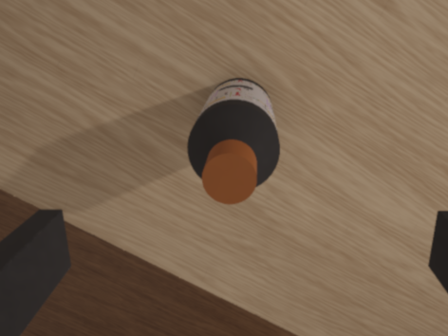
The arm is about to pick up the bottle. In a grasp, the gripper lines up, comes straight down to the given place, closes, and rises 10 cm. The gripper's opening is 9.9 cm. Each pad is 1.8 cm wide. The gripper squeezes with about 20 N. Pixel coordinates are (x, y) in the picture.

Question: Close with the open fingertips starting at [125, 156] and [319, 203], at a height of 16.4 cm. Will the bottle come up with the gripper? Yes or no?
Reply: No
